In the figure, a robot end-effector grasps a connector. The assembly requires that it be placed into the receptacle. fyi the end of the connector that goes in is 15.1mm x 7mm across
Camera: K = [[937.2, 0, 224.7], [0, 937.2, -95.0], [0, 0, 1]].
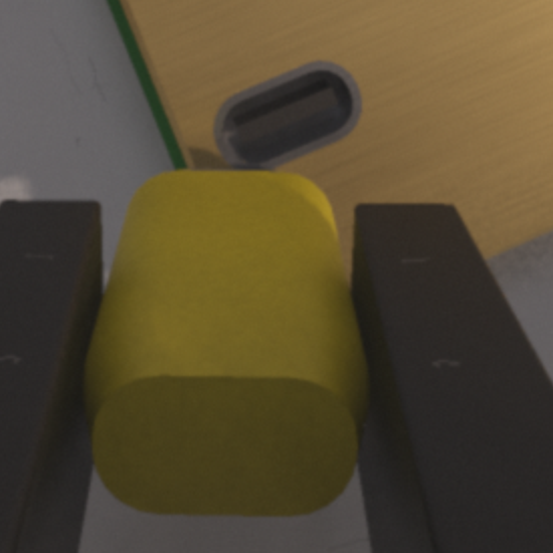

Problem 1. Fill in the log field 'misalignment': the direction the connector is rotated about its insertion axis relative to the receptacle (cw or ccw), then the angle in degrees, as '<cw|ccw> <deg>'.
cw 23
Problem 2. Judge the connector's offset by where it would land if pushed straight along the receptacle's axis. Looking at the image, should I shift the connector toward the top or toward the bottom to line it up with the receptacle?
Shift it toward the top of the image.
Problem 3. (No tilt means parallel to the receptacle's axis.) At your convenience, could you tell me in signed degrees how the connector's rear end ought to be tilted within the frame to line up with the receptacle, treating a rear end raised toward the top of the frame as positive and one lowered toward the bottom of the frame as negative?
+8°
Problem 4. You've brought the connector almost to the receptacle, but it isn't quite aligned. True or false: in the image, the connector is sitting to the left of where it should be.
True
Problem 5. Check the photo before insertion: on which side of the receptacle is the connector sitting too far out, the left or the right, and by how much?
The left, 6.8 mm
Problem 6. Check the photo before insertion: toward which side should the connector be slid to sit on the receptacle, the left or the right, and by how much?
The right, 6.8 mm
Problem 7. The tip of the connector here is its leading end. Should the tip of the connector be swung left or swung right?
It should be swung left.
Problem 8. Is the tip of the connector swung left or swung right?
It's swung right.
